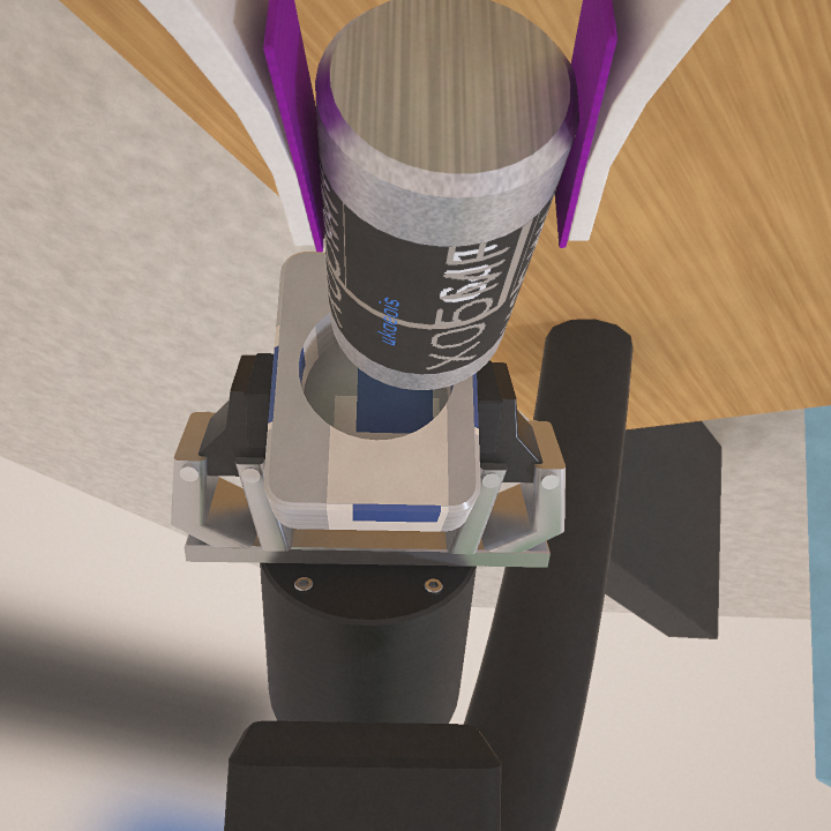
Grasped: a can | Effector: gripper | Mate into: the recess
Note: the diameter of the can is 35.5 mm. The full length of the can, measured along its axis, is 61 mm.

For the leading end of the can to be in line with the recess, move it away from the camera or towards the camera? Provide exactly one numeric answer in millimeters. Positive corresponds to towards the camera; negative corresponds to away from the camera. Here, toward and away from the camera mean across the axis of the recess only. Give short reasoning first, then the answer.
Leading end at (417, 315), recess at (377, 366)
Gap along the axis ≈ 25.4 mm
Pushed straight in, it lands at (409, 370)
Its miss has a component of 0.1 px towards the camera
Scale that way ≈ 3.83 px/mm
Offset = 0.1 / 3.83 = 0.0 mm
Final answer: 0.0
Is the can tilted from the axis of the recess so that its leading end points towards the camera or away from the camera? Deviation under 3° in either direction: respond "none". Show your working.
If it were straight, the can would be seen about 30° from end-on
It's seen about 30° from end-on
Its rear end leans 30 - 30 = 0°
Final answer: none
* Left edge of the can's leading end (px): (340, 307)
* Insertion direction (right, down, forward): [-0.06, 0.39, 0.92]
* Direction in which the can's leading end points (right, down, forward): [-0.06, 0.39, 0.92]
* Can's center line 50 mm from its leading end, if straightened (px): (442, 139)
